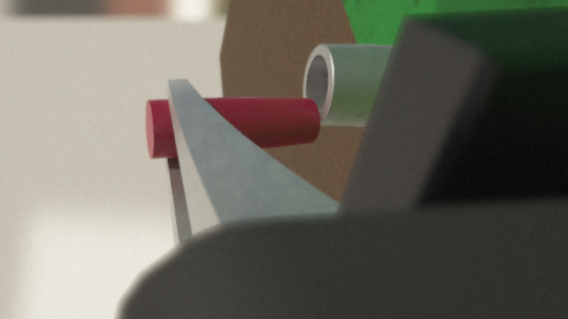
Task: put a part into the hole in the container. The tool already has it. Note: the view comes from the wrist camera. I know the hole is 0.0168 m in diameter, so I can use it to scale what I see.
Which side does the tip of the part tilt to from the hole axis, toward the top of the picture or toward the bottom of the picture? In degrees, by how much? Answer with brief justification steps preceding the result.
Tip at (308, 120)
30 mm back along its center line: (203, 126)
If it were straight, that would be at (201, 117)
The difference has a component of 8.0 px toward the bottom of the picture
At about 3.46 px/mm, that's 8.0 / 3.46 = 2.3 mm
Its rear end leans asin(2.3 / 30) = 4° that way, so its tip points toward the top of the picture
So: up, 4°
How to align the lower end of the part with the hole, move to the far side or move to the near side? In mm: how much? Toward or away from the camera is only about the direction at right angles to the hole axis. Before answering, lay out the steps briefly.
Tip at (308, 120), hole at (316, 85)
Gap along the axis ≈ 1.2 mm
Pushed straight in, it lands at (312, 120)
Its miss has a component of 1.4 px to the far side
Scale that way ≈ 1.29 px/mm
Offset = 1.4 / 1.29 = 1.1 mm
So: near side, 1.1 mm
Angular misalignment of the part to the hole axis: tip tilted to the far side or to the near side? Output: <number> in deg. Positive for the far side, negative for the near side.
8
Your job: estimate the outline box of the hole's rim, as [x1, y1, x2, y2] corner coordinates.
[305, 54, 328, 114]
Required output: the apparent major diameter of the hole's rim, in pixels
60 px
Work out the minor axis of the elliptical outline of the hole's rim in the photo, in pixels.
22 px
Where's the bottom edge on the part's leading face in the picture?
(308, 143)
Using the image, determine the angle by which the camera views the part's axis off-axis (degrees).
64°
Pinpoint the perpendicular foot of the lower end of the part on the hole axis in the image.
(311, 84)
